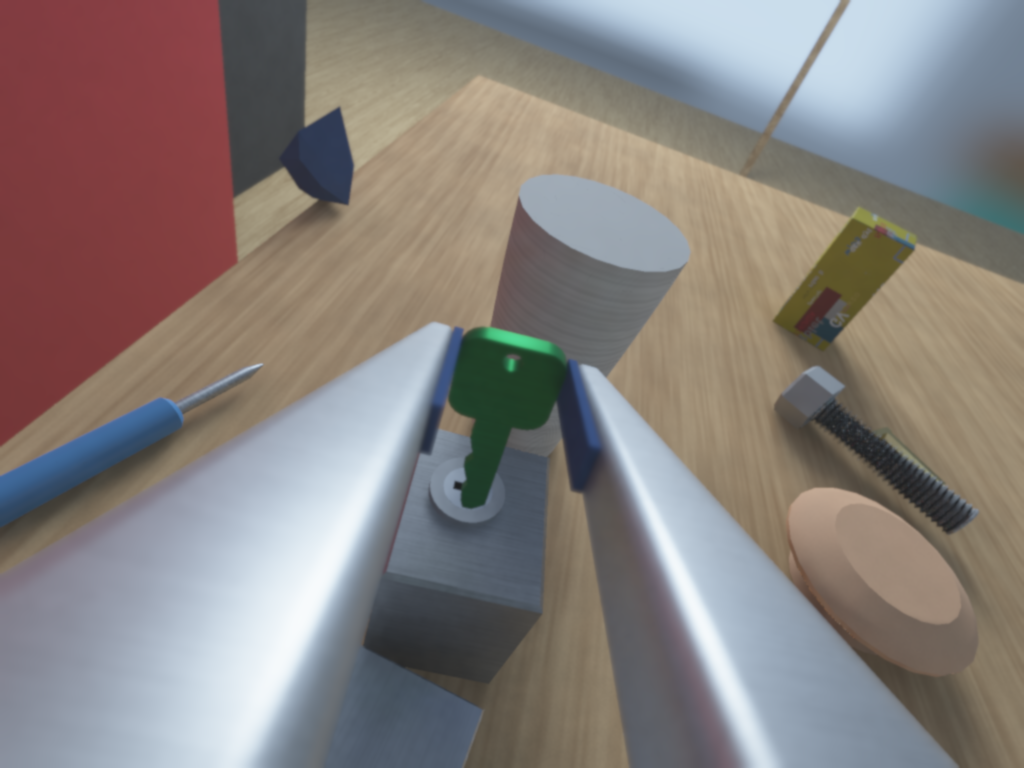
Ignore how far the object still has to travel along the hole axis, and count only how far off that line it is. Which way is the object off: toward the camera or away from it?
Toward the camera, 12.5 mm.
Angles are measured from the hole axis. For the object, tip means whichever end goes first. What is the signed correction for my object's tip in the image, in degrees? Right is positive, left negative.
-3°
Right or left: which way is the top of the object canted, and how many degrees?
Left, 3 degrees
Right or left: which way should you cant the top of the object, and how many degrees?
Right, 3 degrees
